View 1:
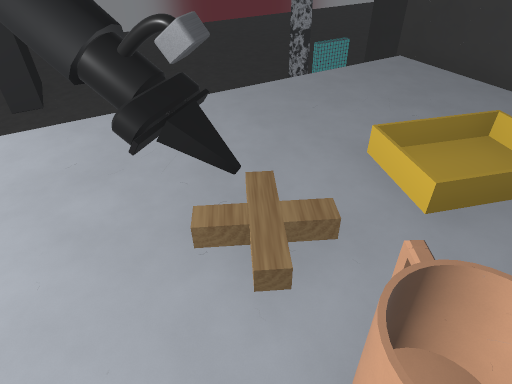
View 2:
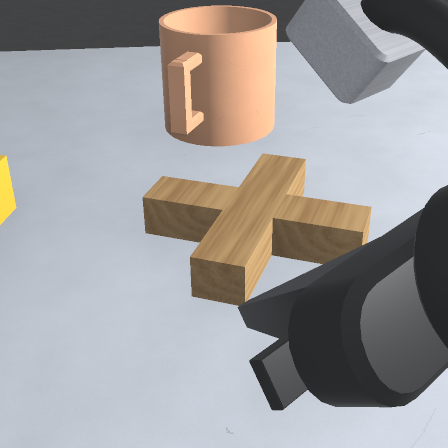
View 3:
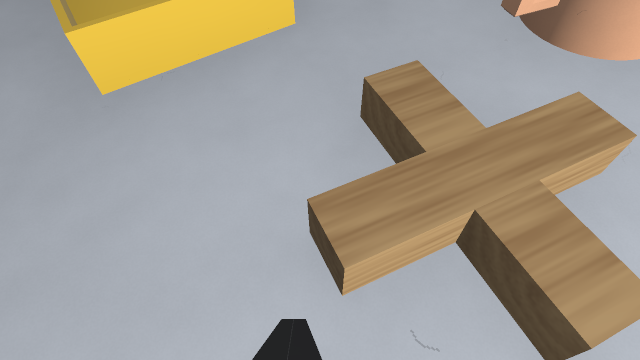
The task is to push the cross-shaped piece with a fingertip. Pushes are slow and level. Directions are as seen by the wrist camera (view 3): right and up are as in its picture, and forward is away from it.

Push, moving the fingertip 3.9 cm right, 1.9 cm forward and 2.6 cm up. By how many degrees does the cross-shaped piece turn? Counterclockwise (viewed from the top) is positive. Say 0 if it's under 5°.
0
